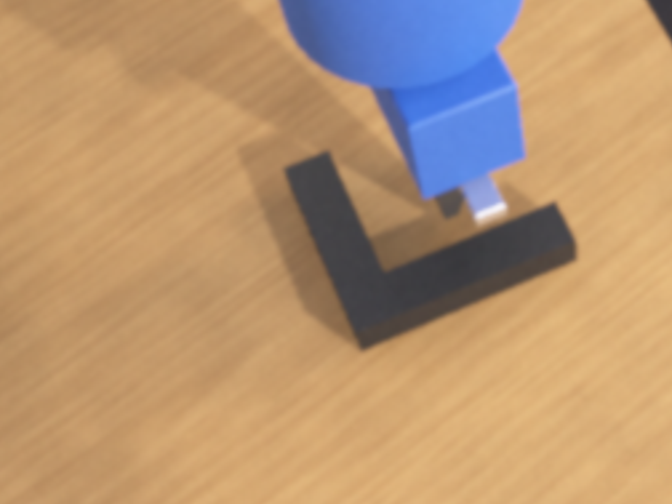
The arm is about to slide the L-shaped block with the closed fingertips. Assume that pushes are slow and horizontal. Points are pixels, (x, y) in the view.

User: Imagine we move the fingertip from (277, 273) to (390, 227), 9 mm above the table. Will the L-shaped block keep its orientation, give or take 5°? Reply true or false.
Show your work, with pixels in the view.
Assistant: In the view, it goes mostly right.
The center of mass is at (409, 256).
The push's line passes above the center of mass.
Pushing right, above the center of mass, turns it clockwise.
Answer: false
